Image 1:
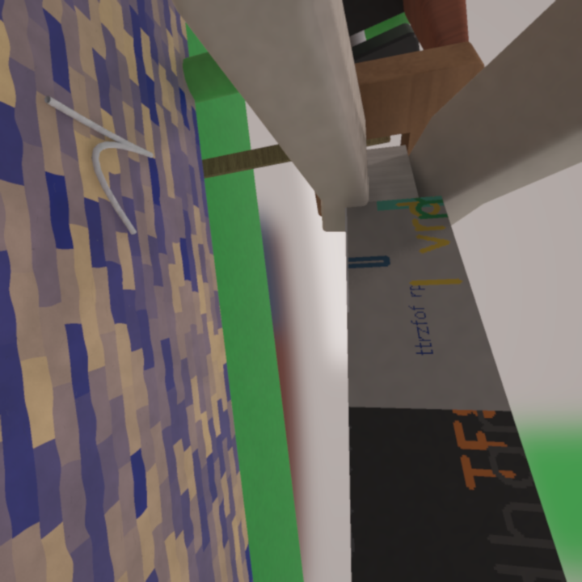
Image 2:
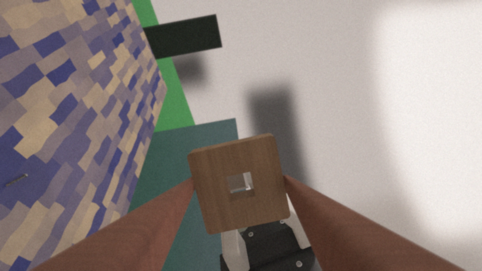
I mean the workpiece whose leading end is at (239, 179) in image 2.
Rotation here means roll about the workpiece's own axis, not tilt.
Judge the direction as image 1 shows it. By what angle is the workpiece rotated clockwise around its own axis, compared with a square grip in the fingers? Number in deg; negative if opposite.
12
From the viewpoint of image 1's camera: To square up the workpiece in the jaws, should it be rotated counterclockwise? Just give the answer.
yes
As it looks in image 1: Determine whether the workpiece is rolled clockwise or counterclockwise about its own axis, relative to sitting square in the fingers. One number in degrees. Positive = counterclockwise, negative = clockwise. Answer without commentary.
-12
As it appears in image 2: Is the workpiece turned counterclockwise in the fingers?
yes
